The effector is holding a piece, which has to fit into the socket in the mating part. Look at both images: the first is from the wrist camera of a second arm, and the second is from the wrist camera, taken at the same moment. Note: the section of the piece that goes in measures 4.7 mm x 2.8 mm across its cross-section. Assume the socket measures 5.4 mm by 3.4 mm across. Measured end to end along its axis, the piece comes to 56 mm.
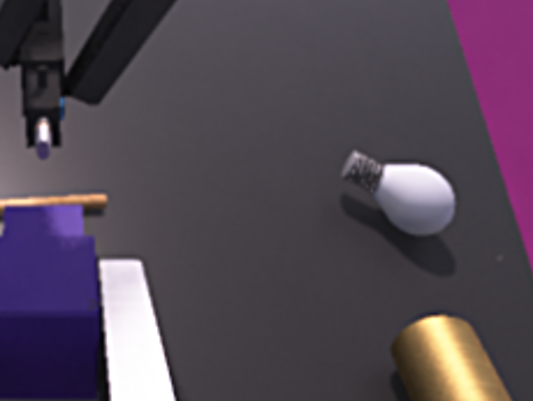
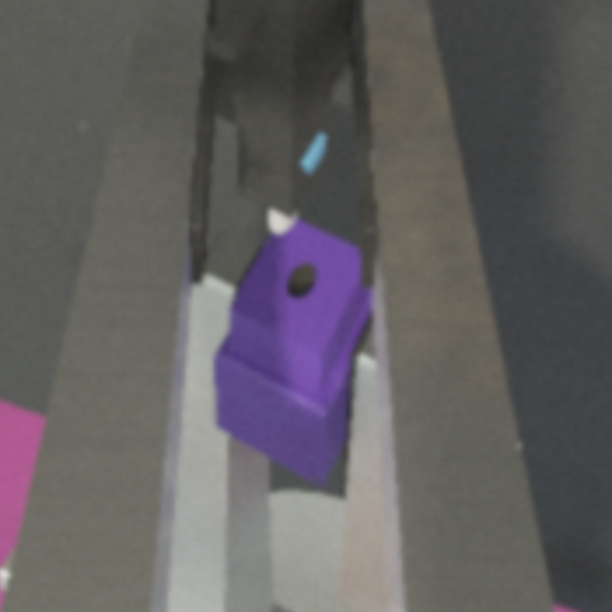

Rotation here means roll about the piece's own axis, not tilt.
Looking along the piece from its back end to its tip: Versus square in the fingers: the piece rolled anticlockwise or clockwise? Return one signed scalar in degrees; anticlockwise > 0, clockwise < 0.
-28
